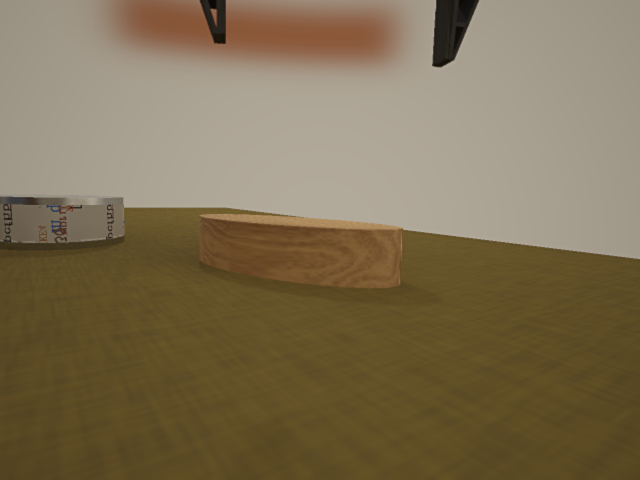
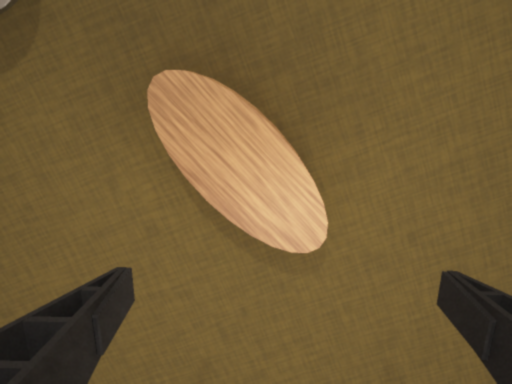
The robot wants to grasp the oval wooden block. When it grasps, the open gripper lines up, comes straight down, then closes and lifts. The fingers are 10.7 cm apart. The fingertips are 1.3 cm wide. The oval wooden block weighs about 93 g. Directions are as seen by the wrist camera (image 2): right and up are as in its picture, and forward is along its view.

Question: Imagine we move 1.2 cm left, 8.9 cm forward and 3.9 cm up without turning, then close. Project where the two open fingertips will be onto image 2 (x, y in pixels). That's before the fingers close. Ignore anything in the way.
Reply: (163, 181) and (343, 183)

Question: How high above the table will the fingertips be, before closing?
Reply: 1.5 cm

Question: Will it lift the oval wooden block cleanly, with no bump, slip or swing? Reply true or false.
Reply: true
